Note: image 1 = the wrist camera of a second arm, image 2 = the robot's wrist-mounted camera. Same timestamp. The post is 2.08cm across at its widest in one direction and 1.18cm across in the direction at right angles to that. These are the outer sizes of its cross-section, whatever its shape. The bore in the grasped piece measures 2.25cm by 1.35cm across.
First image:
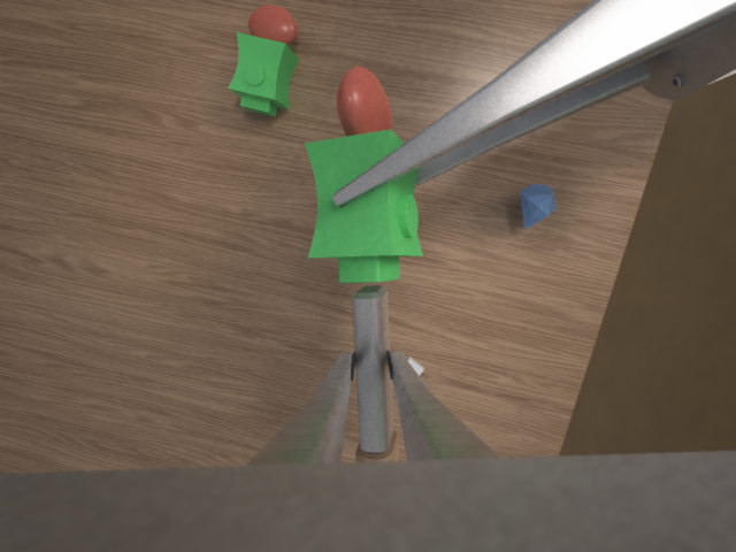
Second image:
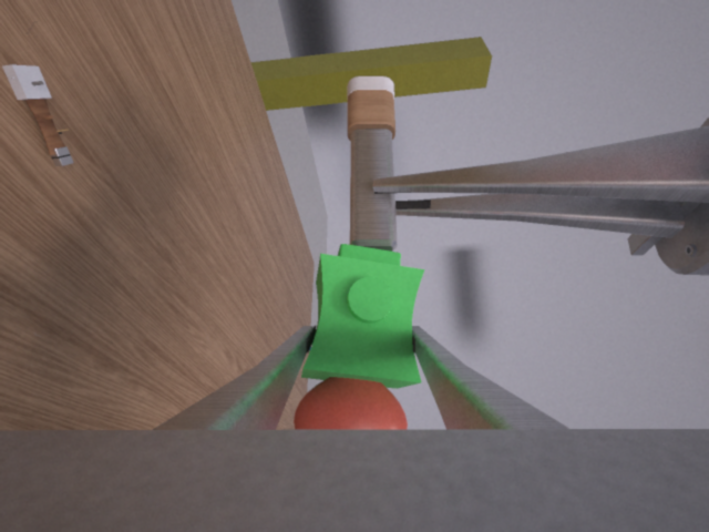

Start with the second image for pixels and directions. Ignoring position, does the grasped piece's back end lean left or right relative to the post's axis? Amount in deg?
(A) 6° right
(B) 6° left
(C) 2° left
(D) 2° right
B
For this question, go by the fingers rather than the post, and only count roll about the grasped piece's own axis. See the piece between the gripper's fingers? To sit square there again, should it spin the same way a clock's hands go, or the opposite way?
It should spin the opposite way to a clock's hands, by 10°.
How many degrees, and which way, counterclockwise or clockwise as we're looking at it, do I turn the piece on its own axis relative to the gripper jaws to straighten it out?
10 degrees counterclockwise
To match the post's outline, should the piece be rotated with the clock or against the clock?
against
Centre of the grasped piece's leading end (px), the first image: [370, 280]
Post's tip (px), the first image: [370, 288]
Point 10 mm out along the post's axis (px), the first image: [368, 263]
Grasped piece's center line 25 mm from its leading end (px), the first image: [369, 218]
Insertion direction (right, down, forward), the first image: [0.05, 0.99, 0.11]
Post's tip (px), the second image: [373, 249]
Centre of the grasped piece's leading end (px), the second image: [367, 255]
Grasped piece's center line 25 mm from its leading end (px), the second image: [362, 311]
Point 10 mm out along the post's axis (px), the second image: [373, 271]
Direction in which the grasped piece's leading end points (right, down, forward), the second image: [0.10, -0.91, 0.40]
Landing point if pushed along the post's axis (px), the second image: [367, 249]
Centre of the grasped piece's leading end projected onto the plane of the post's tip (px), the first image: [371, 287]
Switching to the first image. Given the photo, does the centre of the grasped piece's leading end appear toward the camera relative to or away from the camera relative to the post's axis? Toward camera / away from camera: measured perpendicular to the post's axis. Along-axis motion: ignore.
Away
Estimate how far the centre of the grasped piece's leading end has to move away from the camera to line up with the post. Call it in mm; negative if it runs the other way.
-2.5
